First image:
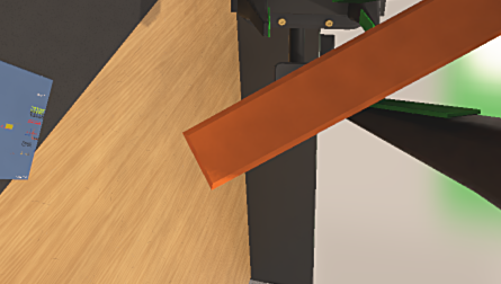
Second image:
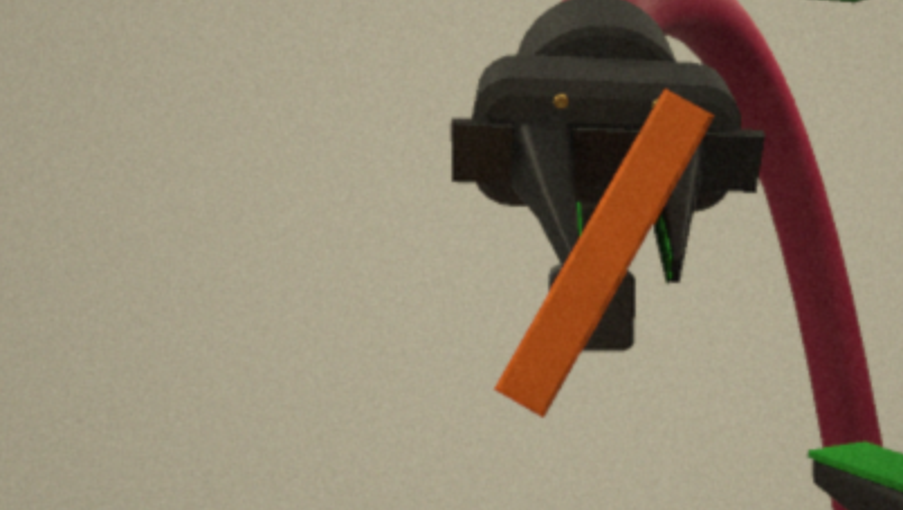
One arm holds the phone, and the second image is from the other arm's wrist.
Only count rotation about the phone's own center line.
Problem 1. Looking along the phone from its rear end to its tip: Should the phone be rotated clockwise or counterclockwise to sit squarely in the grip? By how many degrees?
clockwise, 28°

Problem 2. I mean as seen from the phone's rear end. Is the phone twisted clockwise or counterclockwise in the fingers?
counterclockwise
